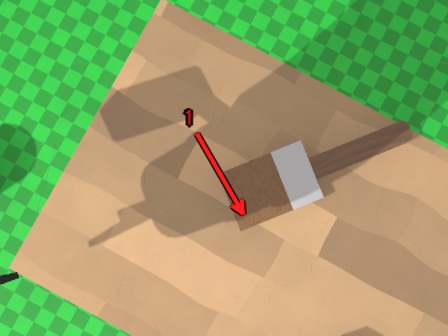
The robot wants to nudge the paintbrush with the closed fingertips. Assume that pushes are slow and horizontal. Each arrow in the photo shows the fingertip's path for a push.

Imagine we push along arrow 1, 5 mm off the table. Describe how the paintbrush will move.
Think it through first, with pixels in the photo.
The push goes from [197, 134] to [242, 212].
In the photo, it goes mostly down.
The center of mass is at [303, 172].
The push's line passes left of the center of mass.
Pushing down, left of the center of mass, turns it counterclockwise.
Answer: It slides, and turns counterclockwise by about 20° (seen from above).
